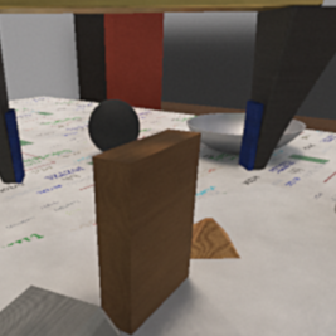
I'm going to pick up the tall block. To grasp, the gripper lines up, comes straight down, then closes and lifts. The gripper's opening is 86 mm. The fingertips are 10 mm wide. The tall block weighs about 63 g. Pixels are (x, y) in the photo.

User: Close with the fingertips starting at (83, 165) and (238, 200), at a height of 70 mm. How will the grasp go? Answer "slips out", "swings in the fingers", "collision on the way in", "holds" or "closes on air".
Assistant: holds
